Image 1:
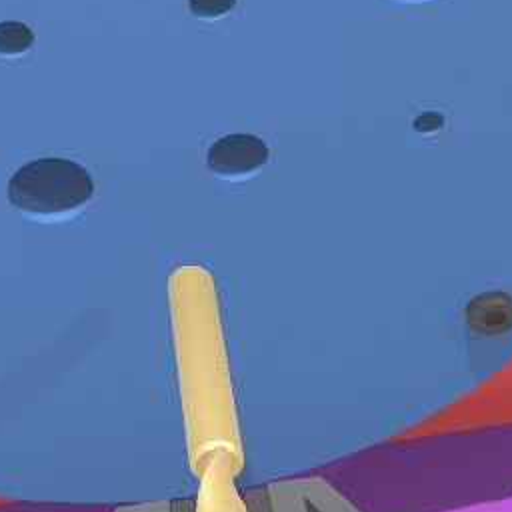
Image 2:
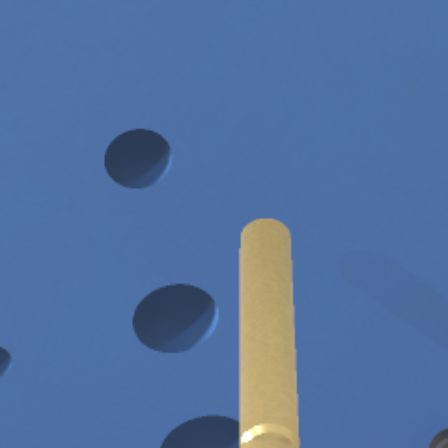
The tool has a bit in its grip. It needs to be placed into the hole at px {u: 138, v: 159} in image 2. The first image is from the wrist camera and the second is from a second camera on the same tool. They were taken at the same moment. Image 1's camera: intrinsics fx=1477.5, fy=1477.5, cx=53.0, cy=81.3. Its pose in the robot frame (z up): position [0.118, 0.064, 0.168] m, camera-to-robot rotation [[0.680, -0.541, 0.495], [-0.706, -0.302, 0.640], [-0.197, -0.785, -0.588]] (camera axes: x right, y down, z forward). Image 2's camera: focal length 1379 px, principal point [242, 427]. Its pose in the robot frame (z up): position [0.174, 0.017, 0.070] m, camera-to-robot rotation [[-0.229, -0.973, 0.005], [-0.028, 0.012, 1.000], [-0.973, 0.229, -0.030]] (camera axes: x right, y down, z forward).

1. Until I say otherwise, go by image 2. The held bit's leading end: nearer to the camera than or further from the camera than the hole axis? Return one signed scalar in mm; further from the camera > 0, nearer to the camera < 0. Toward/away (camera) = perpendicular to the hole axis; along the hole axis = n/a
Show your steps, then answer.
Image 2: leading end at [265, 235], hole at [138, 159]
Image 1: leading end at [190, 282], hole at [237, 157]
Let g be the gap along the axis, d the offset away from image 2's camera, and s the offset to the right in image 2
s ≈ 9.4 mm
In image 2 it looks 9.4 mm out along the axis: 0.53 g + 0.85 d - 0.06 s = 9.4
In image 1 it looks 11.5 mm out along the axis: 0.65 g + 0.02 d + 0.76 s = 11.5
Solving: g = 6.5 mm, d = 7.7 mm
So: +7.7
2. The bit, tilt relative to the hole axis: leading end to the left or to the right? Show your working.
Leading end at [265, 235]
20 mm back along its center line: [268, 380]
If it were straight, that would be at [311, 372]
The difference has a component of 43.7 px to the left
At about 12.1 px/mm, that's 43.7 / 12.1 = 3.6 mm
Its rear end leans asin(3.6 / 20) = 10° that way, so its leading end points to the right
So: right
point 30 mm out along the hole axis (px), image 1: [285, 380]
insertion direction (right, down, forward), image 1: [-0.04, -0.59, 0.80]
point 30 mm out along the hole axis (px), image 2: [186, 364]
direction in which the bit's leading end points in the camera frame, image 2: [0.00, -0.70, 0.72]
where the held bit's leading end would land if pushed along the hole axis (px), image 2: [252, 198]
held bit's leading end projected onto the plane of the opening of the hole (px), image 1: [183, 239]
